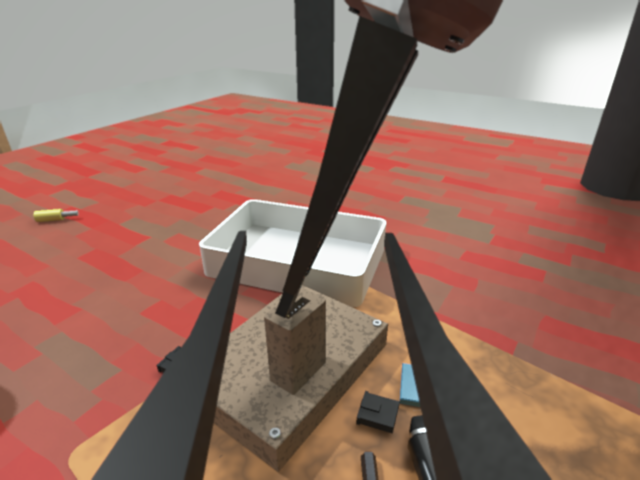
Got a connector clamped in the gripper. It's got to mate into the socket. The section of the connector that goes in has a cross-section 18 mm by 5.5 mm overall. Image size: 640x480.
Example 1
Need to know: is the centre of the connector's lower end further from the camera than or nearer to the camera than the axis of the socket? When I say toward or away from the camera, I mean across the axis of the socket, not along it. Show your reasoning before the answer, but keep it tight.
Lower end at [285, 307], socket at [295, 307]
Gap along the axis ≈ 6.0 mm
Pushed straight in, it lands at [285, 317]
Its miss has a component of 8.8 px nearer to the camera
Scale that way ≈ 1.26 px/mm
Offset = 8.8 / 1.26 = 7.0 mm
So: nearer

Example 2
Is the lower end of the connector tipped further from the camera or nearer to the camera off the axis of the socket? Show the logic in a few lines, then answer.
Lower end at [285, 307]
10 mm back along its center line: [291, 291]
If it were straight, that would be at [284, 291]
The difference has a component of 0.9 px further from the camera
At about 1.25 px/mm, that's 0.9 / 1.25 = 0.7 mm
Its tail end leans asin(0.7 / 10) = 4° that way, so its lower end points nearer to the camera
So: nearer

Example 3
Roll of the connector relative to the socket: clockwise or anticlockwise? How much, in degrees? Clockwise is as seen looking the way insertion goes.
anticlockwise, 22°

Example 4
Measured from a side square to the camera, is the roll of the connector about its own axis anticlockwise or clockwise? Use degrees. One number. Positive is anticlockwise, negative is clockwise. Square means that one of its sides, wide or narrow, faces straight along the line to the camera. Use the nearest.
-6

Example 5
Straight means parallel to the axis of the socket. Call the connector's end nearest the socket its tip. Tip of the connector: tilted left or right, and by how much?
Left by 21°

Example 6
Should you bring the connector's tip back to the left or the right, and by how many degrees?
The right, 21°

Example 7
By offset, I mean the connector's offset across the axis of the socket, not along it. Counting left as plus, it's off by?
5.3 mm

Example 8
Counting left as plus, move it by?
-5.3 mm

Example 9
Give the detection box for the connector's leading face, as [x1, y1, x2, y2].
[274, 297, 295, 318]

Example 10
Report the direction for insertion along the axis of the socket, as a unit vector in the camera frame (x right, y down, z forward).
[0.01, 0.86, 0.51]

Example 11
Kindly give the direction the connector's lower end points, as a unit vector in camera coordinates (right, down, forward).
[-0.35, 0.85, 0.39]

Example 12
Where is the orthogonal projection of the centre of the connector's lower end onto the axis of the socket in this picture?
[295, 298]
